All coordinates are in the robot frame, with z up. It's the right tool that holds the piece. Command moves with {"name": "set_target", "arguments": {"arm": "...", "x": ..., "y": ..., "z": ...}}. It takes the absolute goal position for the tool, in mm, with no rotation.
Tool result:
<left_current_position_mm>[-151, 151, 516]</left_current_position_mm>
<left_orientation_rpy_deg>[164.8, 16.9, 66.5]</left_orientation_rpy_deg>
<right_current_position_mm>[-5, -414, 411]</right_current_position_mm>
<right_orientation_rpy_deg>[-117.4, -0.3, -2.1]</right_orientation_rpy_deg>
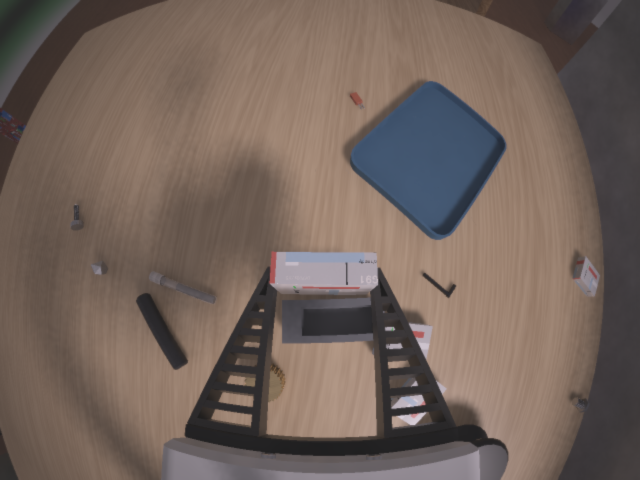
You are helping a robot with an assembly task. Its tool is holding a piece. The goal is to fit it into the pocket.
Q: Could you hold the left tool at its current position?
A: {"name": "set_target", "arguments": {"arm": "left", "x": -151, "y": 151, "z": 516}}
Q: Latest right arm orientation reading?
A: [-117.4, -0.3, -2.1]
